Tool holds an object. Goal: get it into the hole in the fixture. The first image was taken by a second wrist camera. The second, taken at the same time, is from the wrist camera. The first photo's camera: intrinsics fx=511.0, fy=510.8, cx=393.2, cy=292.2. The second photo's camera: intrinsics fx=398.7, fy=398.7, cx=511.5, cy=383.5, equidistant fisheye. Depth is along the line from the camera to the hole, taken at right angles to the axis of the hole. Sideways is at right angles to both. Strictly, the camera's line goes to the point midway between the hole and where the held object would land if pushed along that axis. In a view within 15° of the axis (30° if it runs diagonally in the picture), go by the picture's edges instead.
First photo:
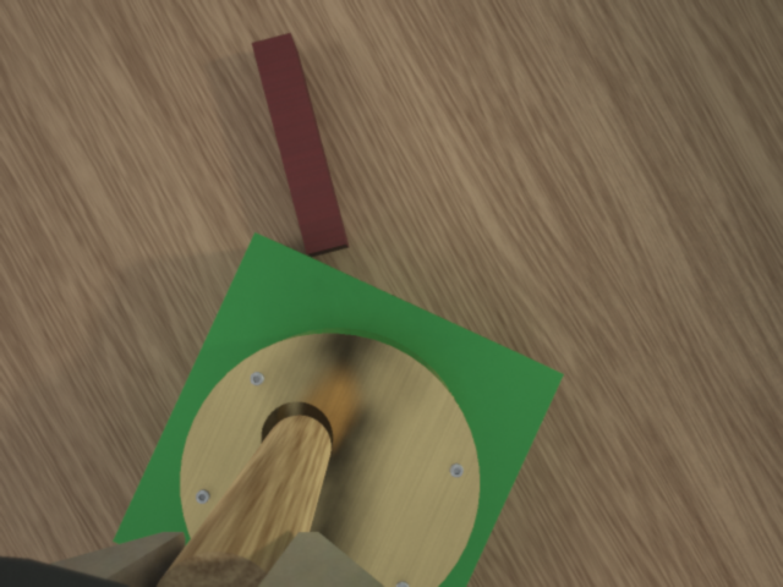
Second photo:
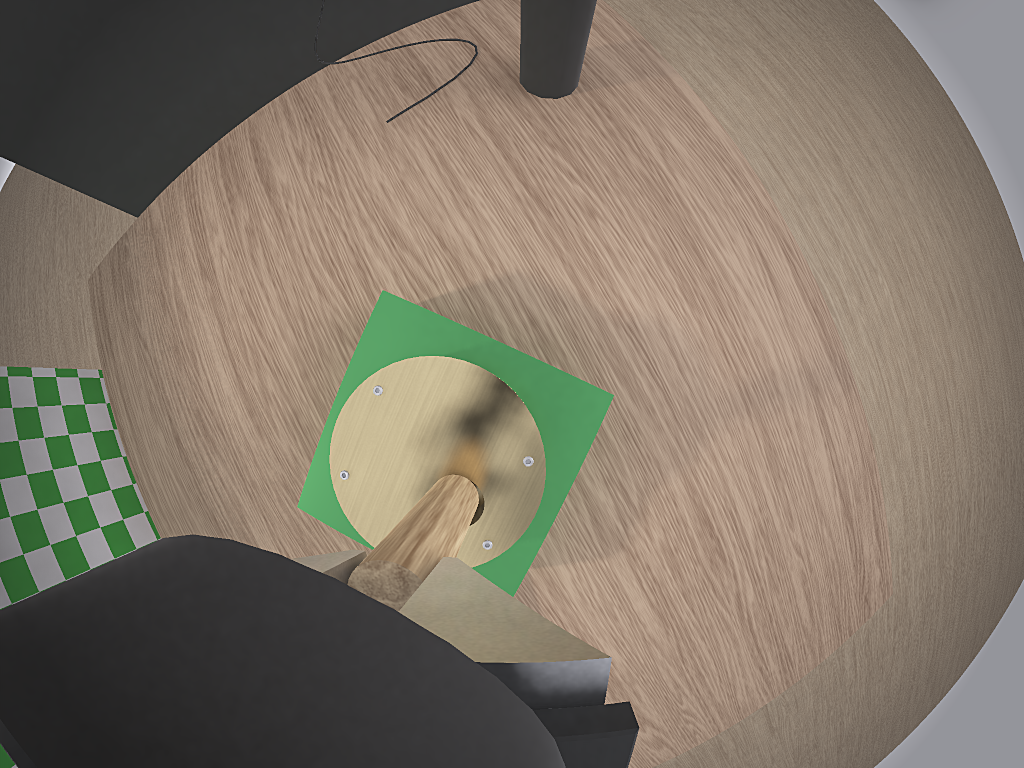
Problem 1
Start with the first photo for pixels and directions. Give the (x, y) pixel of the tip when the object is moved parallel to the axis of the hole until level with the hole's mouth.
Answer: (299, 446)
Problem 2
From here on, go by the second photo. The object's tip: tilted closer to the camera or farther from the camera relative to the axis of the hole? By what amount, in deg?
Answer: 1° closer
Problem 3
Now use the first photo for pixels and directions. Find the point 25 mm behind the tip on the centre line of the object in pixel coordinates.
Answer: (285, 474)
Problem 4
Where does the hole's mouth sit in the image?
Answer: (297, 437)
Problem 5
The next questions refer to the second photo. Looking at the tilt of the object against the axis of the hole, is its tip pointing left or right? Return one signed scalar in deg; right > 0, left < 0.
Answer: 2
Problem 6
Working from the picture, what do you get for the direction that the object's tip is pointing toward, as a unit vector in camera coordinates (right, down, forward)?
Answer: [0.04, 0.00, 1.00]
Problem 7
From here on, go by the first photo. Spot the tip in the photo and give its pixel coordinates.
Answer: (298, 447)
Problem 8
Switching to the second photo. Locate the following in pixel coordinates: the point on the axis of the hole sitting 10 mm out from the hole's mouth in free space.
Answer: (454, 509)
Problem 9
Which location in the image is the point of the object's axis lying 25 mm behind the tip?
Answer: (443, 516)
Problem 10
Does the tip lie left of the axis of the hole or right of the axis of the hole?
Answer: left
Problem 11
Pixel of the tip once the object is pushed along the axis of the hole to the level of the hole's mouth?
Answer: (455, 497)
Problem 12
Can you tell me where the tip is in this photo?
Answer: (454, 497)
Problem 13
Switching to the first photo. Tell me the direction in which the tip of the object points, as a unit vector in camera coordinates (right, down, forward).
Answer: [-0.04, 0.00, 1.00]
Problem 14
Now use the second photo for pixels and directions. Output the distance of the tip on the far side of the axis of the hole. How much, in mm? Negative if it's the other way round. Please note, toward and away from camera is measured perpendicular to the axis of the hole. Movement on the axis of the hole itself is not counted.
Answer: -2.2
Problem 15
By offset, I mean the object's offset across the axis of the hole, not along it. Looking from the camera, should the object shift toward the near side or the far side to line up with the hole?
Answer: Far side
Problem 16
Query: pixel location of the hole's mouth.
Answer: (457, 503)
